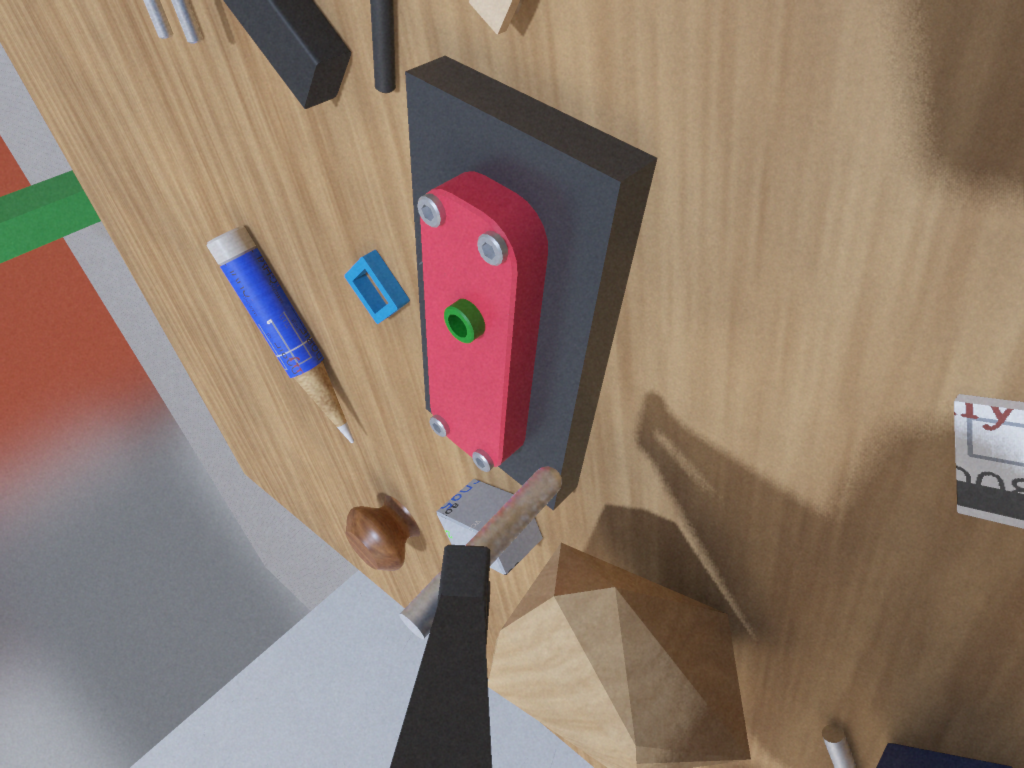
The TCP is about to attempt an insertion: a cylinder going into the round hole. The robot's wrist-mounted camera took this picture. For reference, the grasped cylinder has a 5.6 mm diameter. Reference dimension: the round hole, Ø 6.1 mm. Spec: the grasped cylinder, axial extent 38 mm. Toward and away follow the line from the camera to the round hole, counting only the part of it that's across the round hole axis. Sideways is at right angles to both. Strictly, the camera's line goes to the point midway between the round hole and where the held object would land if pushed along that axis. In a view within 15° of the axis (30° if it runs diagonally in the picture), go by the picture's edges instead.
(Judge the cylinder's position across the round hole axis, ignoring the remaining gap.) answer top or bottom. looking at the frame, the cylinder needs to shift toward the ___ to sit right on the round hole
top

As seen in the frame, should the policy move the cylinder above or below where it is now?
Above

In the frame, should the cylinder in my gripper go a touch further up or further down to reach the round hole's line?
up

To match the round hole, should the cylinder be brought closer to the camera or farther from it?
Farther

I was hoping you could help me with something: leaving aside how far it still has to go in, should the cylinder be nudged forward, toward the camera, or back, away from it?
back

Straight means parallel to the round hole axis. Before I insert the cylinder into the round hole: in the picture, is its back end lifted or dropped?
Dropped

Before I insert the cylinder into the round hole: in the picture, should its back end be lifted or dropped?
Lifted

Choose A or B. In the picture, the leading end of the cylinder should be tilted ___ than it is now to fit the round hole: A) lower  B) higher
A
